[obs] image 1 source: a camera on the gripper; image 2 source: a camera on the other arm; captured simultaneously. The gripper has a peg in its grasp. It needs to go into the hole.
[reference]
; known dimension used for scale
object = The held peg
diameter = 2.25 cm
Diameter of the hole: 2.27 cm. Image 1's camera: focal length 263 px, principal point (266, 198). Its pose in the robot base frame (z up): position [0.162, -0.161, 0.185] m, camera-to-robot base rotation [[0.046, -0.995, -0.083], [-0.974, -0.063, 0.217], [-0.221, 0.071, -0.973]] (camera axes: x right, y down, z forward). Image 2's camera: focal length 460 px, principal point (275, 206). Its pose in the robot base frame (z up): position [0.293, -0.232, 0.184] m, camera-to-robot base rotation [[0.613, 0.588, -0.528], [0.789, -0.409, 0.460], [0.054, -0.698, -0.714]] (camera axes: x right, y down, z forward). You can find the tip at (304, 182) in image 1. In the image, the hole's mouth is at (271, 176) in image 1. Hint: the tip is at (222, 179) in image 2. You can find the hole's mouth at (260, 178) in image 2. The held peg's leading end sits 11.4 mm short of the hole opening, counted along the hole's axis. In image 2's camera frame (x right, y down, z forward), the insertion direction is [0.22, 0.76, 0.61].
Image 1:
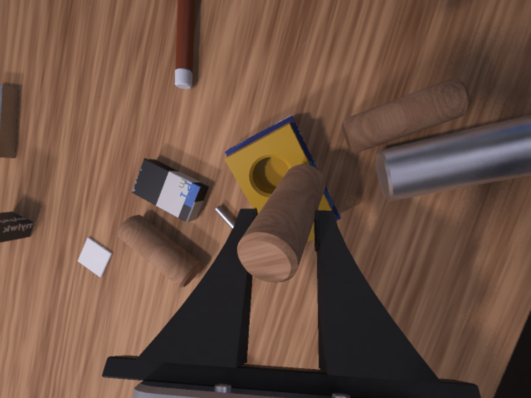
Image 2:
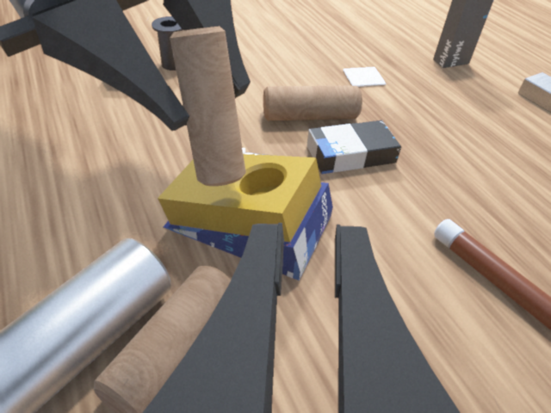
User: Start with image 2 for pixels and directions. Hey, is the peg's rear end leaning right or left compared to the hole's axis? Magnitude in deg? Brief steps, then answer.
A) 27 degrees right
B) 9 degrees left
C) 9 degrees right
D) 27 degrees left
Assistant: Tip at (222, 179)
50 mm back along its center line: (203, 66)
If it were straight, that would be at (185, 77)
The difference has a component of 19.6 px right
At about 2.47 px/mm, that's 19.6 / 2.47 = 7.9 mm
Its rear end leans asin(7.9 / 50) = 9° that way, so its tip points left
Final answer: C
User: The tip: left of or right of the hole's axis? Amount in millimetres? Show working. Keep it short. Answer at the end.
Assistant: Tip at (222, 179), hole at (260, 178)
Gap along the axis ≈ 11.4 mm
Pushed straight in, it lands at (229, 198)
Its miss has a component of 36.2 px left
Scale that way ≈ 2.08 px/mm
Offset = 36.2 / 2.08 = 17.4 mm
Final answer: left, 17.4 mm
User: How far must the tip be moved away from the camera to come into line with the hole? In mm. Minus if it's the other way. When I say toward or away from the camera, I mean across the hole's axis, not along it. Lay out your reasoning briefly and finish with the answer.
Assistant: Image 2: tip at (222, 179), hole at (260, 178)
Image 1: tip at (304, 182), hole at (271, 176)
Let g be the gap along the axis, d the offset away from image 2's camera, and s the offset to the right in image 2
s ≈ -17.4 mm
In image 2 it looks 4.5 mm out along the axis: 0.83 g + 0.55 d + 0.03 s = 4.5
In image 1 it looks -1.9 mm out along the axis: 0.27 g + 0.95 d - 0.16 s = -1.9
Solving: g = 11.5 mm, d = -8.2 mm
Final answer: 8.2
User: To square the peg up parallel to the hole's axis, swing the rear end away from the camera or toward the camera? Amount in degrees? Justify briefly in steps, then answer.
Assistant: If it were straight, the peg would be seen about 58° from end-on
It's seen about 73° from end-on
Its rear end leans 73 - 58 = 15° away from the camera, so its tip points toward the camera
Final answer: toward, 15 degrees
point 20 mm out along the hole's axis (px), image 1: (268, 186)
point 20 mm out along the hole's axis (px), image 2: (250, 143)
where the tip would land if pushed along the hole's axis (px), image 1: (303, 176)
